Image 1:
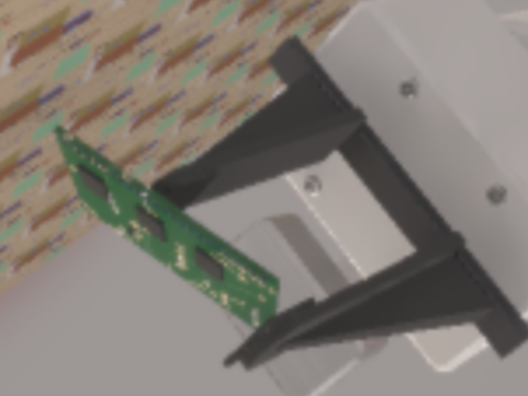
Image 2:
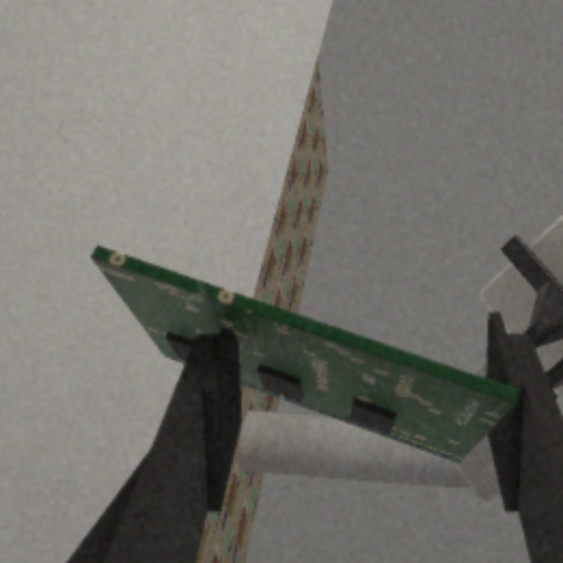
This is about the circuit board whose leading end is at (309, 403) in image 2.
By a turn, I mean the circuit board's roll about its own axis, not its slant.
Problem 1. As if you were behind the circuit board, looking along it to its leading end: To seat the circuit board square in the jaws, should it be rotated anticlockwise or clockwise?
anticlockwise
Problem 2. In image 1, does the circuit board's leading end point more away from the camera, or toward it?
toward
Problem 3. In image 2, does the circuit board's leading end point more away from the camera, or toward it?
away
